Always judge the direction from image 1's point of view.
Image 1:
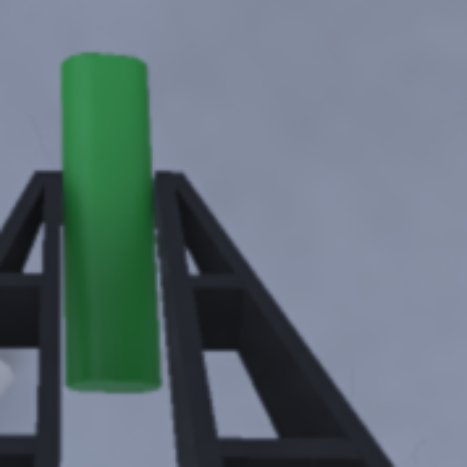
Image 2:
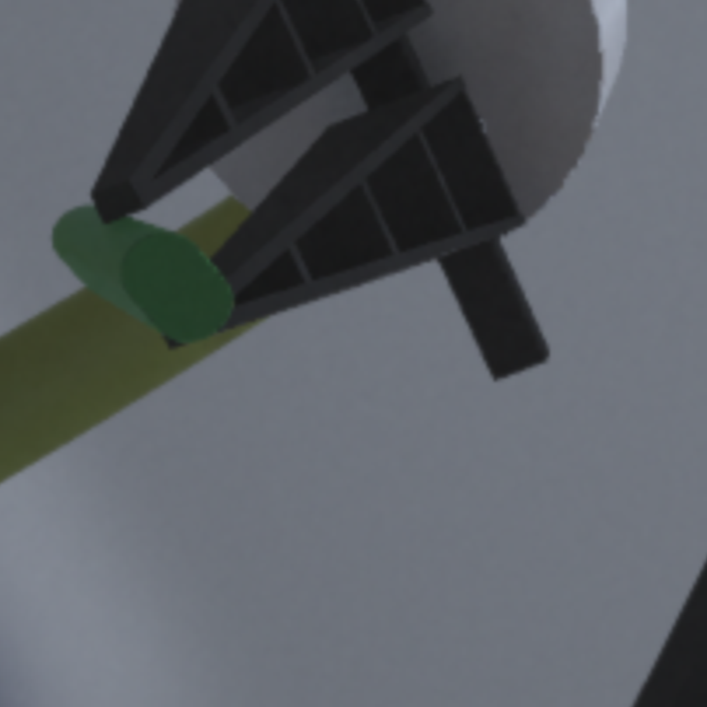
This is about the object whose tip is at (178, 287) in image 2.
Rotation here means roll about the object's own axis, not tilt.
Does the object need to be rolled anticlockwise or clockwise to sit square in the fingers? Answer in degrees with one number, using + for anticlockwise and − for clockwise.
12.8
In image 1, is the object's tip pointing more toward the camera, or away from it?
Away
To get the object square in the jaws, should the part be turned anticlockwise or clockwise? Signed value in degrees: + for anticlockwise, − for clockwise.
12.8
